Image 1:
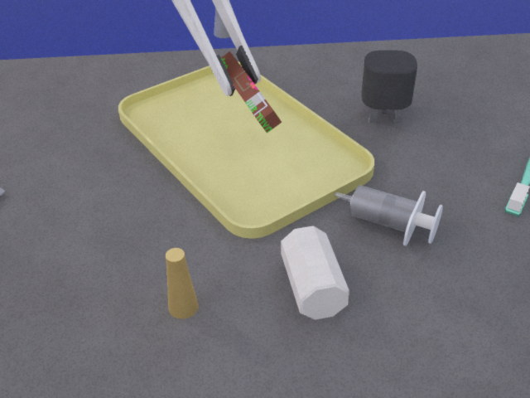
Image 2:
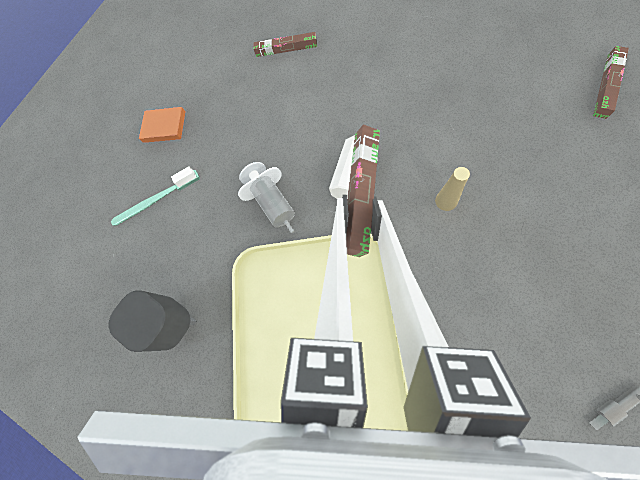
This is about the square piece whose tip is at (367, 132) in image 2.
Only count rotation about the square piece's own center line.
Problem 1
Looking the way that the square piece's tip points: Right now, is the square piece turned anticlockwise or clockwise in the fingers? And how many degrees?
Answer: Clockwise, 19°

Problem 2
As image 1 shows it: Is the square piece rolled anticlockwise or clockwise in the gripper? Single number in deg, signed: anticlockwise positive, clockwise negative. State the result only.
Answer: +19

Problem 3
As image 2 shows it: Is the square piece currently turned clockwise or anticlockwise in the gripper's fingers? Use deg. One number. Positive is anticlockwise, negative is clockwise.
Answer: -19

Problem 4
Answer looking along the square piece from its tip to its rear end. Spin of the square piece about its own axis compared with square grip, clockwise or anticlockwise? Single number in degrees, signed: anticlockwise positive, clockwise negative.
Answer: +19
